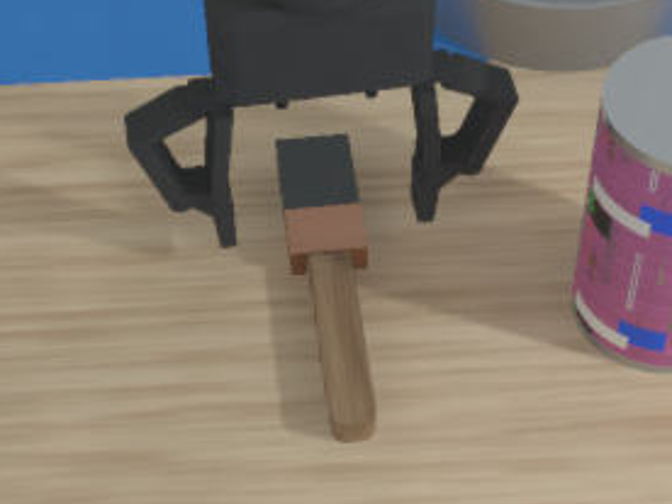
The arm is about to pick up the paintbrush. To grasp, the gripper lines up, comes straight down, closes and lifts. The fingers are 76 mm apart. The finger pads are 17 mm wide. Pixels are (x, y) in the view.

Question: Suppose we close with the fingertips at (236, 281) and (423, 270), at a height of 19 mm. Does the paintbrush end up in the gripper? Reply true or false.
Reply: false
